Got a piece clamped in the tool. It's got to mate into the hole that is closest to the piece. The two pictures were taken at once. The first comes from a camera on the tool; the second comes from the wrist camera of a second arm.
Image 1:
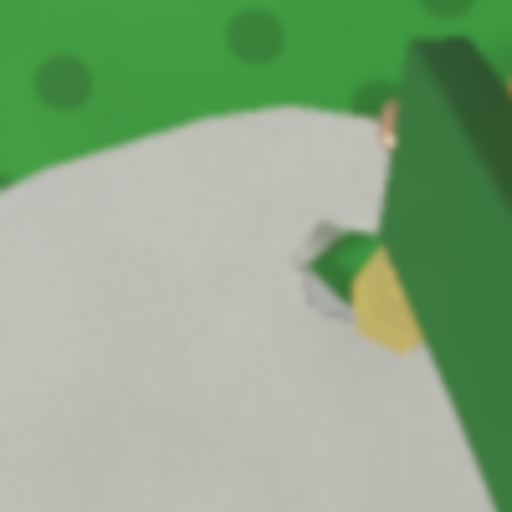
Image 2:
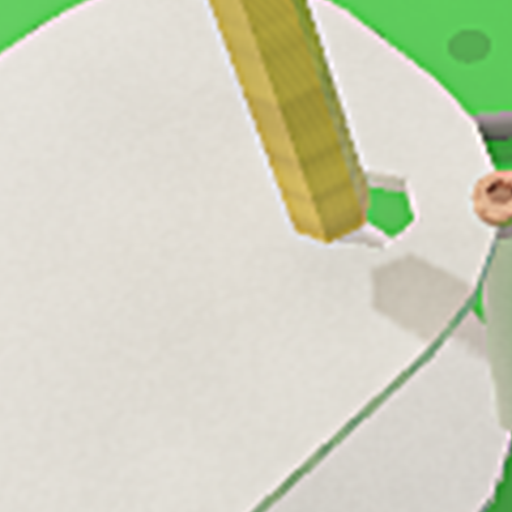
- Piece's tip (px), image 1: (398, 306)
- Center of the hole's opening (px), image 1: (351, 268)
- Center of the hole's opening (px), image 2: (371, 209)
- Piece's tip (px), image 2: (332, 211)
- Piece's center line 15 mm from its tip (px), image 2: (290, 91)
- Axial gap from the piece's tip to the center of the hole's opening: 5 mm
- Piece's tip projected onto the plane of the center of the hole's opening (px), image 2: (338, 243)
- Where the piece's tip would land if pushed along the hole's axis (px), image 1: (378, 320)
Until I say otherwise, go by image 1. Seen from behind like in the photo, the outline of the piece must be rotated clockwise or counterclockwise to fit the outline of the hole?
counterclockwise
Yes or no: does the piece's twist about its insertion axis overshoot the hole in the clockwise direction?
Yes
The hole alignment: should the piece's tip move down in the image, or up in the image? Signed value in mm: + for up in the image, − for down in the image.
4
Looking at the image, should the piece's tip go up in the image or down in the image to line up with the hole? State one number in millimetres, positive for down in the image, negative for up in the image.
-4
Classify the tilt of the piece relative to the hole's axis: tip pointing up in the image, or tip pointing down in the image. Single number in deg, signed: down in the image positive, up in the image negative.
-3.1
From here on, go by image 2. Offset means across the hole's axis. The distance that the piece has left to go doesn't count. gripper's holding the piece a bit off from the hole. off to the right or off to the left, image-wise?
to the left
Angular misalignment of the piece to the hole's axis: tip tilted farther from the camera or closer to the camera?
Closer
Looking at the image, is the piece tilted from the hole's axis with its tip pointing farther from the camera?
No
